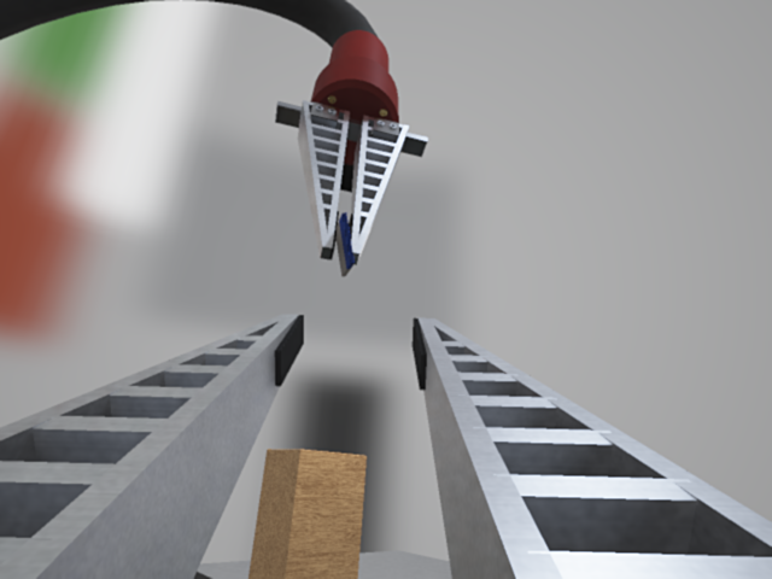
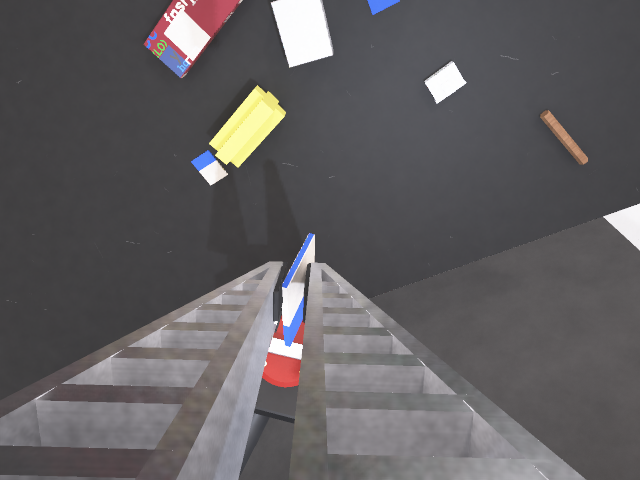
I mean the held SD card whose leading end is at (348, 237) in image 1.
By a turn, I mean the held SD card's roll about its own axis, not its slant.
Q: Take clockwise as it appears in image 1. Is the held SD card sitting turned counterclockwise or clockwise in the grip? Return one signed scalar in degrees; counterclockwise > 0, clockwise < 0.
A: 18
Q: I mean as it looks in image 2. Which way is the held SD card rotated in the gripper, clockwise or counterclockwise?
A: Clockwise
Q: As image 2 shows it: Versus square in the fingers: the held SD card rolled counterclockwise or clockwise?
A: Clockwise
